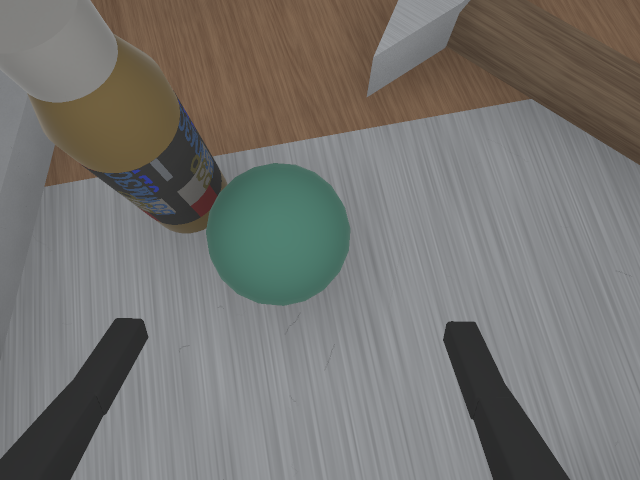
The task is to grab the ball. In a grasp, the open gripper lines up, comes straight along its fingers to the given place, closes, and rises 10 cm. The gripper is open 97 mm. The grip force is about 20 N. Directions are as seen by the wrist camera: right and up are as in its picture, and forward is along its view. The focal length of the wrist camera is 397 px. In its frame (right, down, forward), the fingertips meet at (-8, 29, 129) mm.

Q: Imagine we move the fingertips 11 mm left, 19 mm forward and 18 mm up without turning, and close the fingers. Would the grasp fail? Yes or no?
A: Yes

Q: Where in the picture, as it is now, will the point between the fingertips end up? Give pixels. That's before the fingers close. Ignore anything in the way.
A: (268, 268)

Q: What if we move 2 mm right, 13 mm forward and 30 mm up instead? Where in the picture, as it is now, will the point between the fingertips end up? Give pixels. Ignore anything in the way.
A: (301, 237)

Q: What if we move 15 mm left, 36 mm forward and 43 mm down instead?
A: (264, 414)

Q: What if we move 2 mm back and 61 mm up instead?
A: (294, 140)

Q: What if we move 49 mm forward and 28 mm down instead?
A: (301, 367)
